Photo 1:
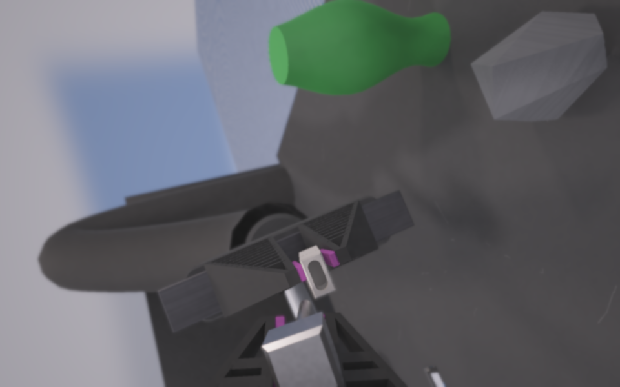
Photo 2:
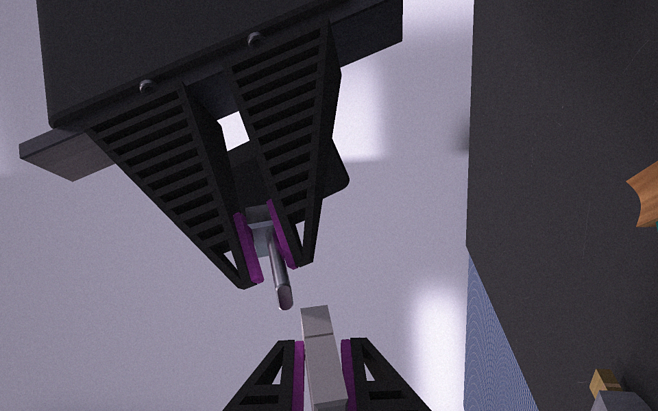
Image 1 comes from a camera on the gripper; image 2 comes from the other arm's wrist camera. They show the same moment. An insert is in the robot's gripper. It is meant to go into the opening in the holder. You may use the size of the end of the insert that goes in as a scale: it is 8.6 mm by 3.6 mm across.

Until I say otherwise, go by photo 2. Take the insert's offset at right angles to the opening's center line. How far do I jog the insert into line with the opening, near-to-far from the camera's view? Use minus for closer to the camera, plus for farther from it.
+9.1 mm
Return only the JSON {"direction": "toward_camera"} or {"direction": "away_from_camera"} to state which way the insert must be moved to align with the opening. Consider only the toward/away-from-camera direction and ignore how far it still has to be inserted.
{"direction": "away_from_camera"}
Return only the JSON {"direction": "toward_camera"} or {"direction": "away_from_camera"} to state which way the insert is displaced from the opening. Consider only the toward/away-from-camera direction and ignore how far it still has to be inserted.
{"direction": "toward_camera"}
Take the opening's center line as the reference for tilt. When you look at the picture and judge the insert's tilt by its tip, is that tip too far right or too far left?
The tip is too far right.
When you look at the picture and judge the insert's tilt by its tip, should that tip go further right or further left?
The tip should go further left.
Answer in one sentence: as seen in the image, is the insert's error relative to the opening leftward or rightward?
Its error is leftward.
